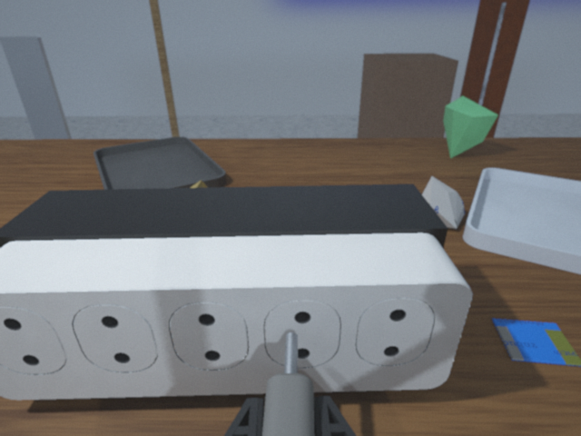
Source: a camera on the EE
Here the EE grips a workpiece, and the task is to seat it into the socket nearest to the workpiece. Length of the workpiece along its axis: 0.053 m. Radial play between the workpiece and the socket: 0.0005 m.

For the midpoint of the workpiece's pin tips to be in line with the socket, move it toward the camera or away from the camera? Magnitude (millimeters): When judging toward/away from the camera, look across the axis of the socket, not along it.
Toward, 6.1 mm

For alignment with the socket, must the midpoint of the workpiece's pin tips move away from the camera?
No

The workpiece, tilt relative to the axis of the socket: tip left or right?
Right

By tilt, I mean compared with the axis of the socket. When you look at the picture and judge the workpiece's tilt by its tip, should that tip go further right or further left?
The tip should go further left.

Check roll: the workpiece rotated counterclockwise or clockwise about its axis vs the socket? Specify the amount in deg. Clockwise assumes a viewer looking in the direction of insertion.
0°

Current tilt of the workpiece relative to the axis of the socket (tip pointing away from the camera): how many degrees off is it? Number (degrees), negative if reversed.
-6

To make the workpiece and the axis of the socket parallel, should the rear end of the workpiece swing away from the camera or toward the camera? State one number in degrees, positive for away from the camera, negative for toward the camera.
-6

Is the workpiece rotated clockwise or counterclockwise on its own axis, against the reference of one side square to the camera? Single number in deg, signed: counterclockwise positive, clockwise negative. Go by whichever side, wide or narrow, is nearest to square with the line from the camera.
2

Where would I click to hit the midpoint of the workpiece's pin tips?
[292, 350]

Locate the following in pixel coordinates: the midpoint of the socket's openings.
[302, 336]

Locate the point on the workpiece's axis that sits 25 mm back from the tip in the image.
[290, 416]

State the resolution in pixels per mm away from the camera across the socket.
1.9

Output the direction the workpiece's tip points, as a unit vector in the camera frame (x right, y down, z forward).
[0.03, -0.58, 0.82]

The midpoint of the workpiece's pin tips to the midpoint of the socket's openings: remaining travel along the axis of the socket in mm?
1.4 mm

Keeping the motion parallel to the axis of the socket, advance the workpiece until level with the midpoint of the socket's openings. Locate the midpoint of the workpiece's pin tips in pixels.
[292, 347]

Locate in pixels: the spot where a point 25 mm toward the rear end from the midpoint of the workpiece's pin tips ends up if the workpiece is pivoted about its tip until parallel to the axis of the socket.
[294, 412]
